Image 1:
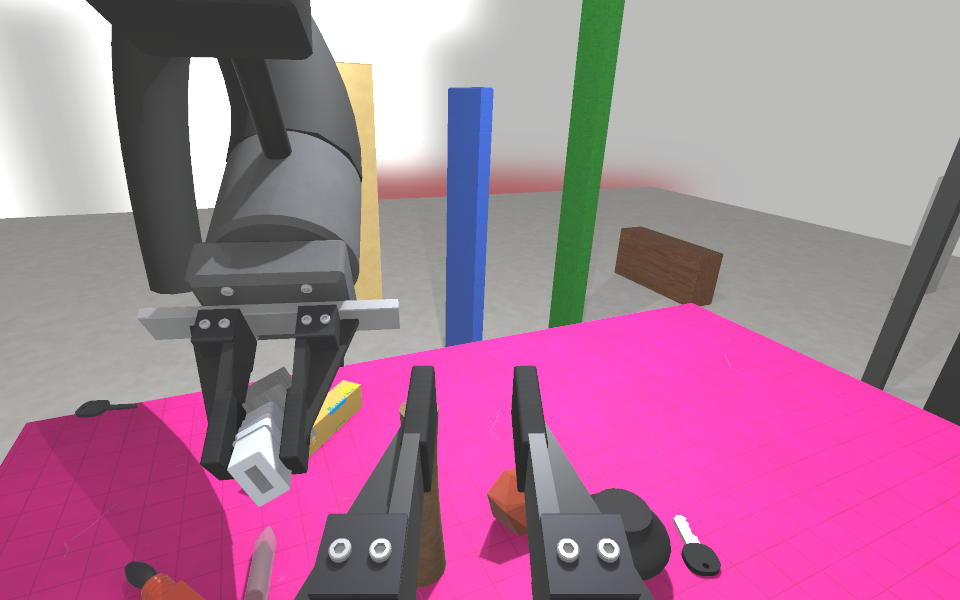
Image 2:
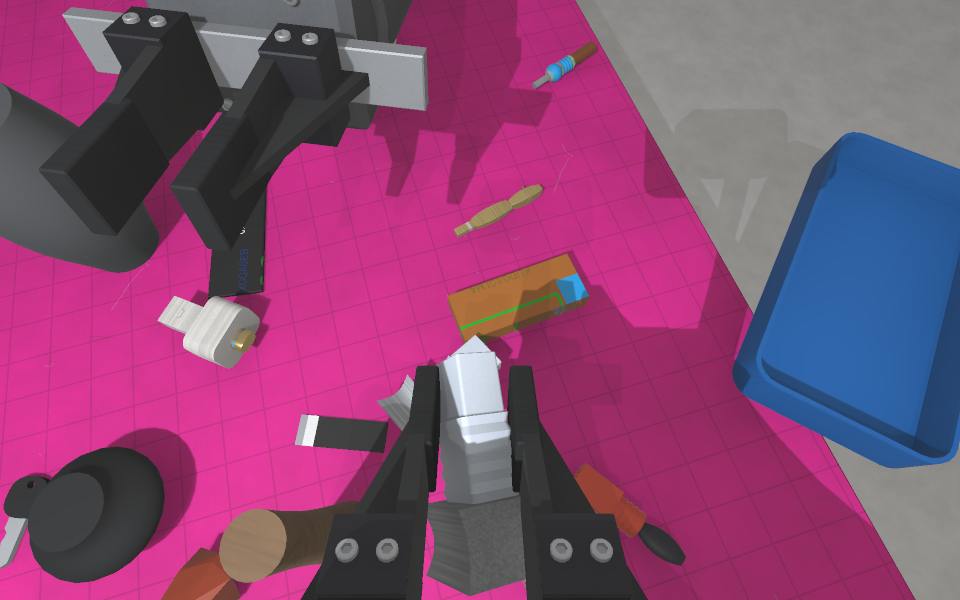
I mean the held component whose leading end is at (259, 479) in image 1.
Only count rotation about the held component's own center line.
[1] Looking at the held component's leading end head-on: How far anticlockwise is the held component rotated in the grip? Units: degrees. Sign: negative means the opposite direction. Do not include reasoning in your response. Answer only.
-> 25

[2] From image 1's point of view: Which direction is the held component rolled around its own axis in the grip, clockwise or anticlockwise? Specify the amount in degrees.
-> 25 deg anticlockwise

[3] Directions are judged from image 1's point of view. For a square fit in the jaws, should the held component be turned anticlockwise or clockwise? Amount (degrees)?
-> 25 deg clockwise
